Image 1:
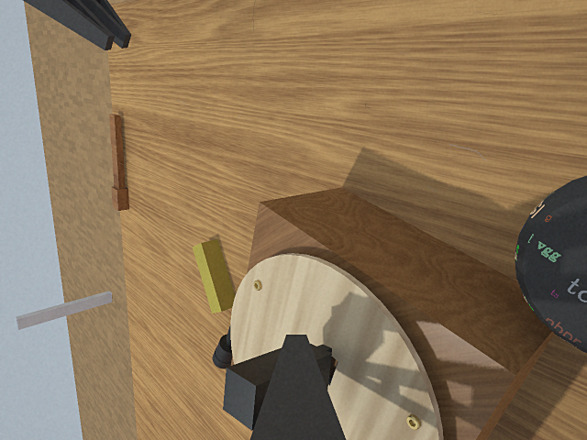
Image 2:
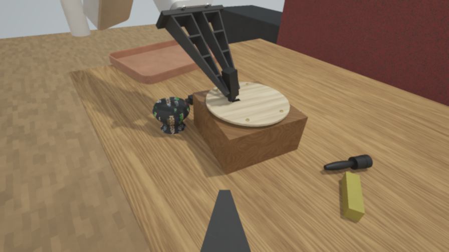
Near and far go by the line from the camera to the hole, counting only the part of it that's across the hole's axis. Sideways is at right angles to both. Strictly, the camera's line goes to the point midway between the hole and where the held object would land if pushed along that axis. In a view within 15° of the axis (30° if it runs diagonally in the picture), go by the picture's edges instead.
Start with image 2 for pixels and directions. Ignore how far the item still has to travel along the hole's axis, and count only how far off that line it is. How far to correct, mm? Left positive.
-4.4 mm
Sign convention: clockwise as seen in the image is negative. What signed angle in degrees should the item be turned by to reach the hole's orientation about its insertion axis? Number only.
-18
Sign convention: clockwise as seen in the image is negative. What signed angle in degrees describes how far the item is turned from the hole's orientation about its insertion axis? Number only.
18
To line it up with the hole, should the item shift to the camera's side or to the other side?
the other side
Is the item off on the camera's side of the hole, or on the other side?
the camera's side
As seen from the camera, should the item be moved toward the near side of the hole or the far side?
far
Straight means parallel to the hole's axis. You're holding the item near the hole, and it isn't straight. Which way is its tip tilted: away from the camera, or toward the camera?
away
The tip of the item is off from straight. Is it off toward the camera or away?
away
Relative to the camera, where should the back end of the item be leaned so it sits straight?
Away from the camera
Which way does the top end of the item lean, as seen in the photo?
Left
